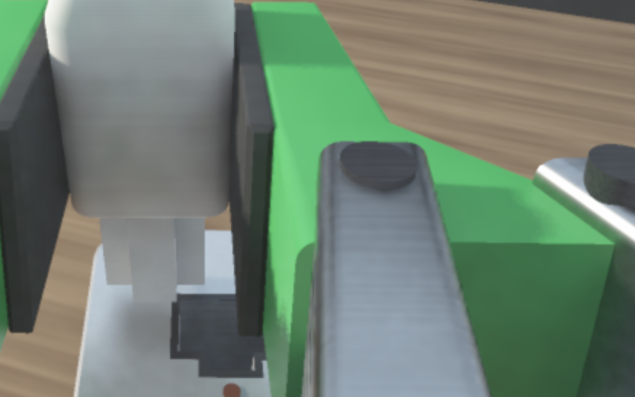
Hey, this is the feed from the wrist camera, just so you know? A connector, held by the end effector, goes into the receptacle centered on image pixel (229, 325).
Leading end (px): (157, 262)
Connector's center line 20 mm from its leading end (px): (150, 144)
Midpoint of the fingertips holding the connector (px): (151, 86)
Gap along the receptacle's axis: 5 mm
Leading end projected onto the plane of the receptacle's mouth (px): (157, 290)
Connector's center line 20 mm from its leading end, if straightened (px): (154, 138)
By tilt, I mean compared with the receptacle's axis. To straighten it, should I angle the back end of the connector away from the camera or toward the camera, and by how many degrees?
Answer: Away from the camera, 3 degrees
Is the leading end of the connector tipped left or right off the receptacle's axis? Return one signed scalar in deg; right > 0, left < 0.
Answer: +1
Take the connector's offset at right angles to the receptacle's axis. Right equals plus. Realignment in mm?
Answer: 9 mm
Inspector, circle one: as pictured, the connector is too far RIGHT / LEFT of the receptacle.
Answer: Left
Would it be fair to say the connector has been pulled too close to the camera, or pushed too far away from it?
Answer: pushed
